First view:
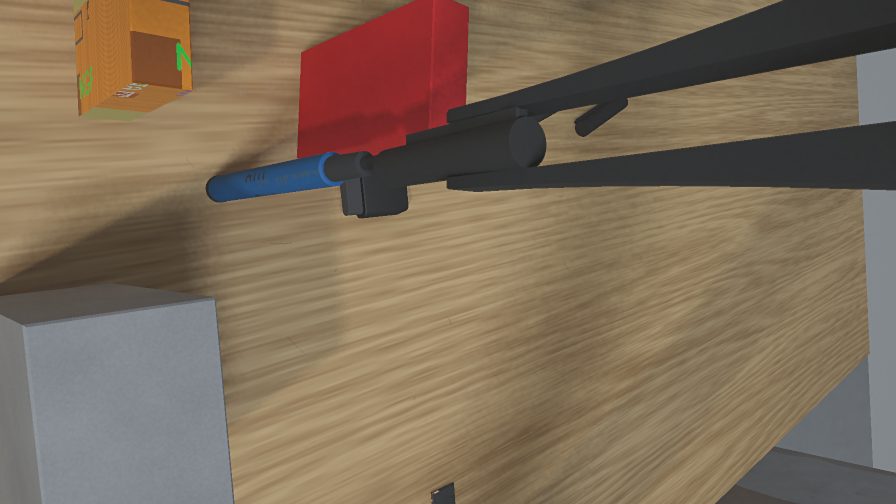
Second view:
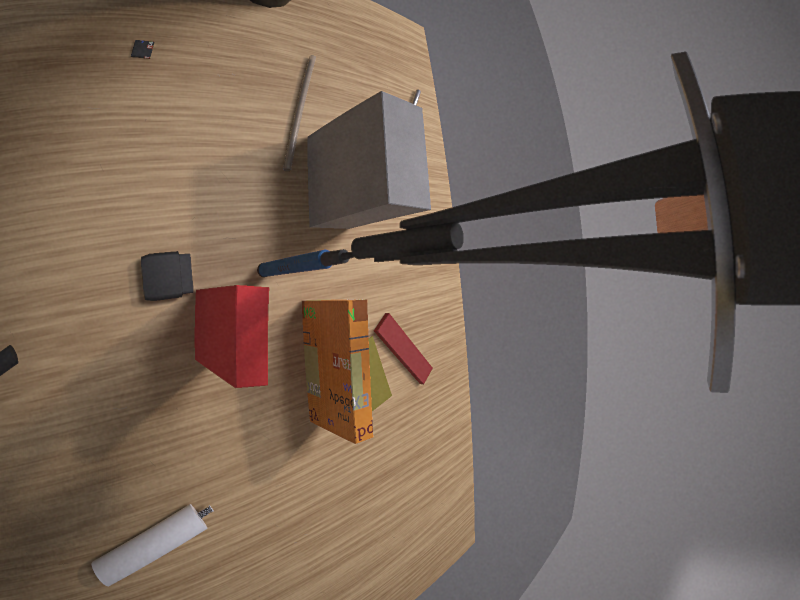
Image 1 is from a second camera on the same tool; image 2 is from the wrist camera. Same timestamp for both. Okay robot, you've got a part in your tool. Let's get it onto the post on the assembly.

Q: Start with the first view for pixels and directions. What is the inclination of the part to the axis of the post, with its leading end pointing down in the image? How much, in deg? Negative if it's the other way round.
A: +1
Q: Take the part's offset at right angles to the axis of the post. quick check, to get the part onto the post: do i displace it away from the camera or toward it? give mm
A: away from the camera, 0.7 mm
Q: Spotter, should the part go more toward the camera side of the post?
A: No
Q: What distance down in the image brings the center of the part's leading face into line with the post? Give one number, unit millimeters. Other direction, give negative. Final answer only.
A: -2.6
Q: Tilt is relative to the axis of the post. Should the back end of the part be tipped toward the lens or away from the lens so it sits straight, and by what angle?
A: Away from the lens, 6°
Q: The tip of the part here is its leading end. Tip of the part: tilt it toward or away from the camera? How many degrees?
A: Toward, 6°
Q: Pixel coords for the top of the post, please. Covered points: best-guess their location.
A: (388, 159)
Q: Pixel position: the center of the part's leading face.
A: (389, 168)
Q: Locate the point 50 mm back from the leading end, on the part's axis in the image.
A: (510, 146)
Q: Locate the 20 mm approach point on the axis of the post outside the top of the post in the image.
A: (435, 151)
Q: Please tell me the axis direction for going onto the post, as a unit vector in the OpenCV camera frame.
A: [-0.68, 0.00, 0.74]
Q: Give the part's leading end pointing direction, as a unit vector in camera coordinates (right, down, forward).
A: [-0.60, -0.01, 0.80]
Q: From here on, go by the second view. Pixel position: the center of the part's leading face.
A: (358, 248)
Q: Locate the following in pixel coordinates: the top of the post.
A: (357, 254)
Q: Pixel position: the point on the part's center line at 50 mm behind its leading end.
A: (445, 236)
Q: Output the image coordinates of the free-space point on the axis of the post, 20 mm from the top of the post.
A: (384, 250)
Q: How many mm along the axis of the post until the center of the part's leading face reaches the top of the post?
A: 0.7 mm
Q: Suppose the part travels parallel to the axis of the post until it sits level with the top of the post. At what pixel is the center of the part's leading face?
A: (357, 248)
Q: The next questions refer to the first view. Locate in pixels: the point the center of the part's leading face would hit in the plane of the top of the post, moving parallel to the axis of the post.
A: (388, 169)
